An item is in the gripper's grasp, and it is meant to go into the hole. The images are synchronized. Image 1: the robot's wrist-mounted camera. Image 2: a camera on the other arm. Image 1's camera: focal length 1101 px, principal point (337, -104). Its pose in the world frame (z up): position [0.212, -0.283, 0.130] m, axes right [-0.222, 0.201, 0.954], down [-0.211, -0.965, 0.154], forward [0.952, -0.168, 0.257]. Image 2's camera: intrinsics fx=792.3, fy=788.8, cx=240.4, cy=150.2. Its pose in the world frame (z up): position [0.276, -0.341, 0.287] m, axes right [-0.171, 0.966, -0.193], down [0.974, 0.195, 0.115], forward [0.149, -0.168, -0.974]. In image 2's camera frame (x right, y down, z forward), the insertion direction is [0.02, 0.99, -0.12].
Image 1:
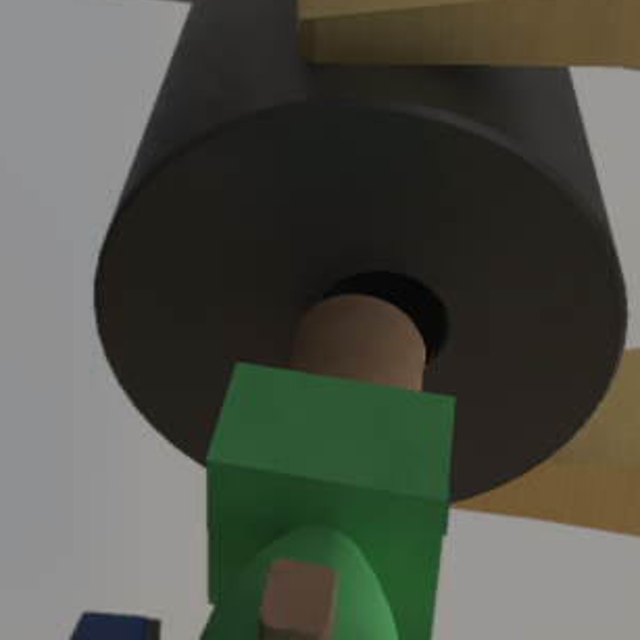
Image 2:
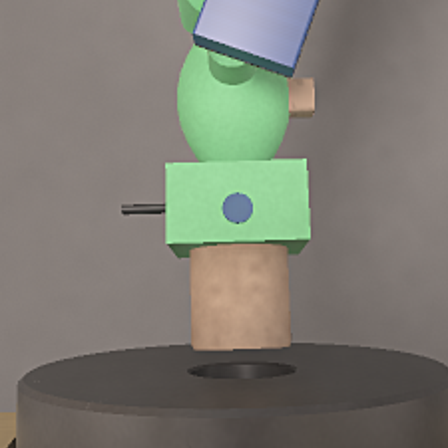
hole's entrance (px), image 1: (380, 325)
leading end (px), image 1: (361, 342)
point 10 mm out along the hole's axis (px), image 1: (379, 392)
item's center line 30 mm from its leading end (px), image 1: (314, 589)
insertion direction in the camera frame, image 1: [0.05, -0.39, 0.92]
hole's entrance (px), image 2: (242, 369)
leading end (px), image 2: (241, 348)
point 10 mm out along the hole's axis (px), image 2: (241, 301)
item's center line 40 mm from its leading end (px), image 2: (233, 96)
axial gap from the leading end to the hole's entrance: 2.9 mm
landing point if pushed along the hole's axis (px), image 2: (242, 367)
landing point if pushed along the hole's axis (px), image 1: (361, 324)
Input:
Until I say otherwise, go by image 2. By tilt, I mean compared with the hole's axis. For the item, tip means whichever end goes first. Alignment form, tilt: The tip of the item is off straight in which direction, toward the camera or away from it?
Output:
The tip is off straight by 6° toward the camera.
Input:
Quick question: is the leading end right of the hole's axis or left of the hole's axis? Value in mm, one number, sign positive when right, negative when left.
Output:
-0.1
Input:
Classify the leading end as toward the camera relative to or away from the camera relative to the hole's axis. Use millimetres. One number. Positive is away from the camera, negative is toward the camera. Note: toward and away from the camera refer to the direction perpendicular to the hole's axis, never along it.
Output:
2.3
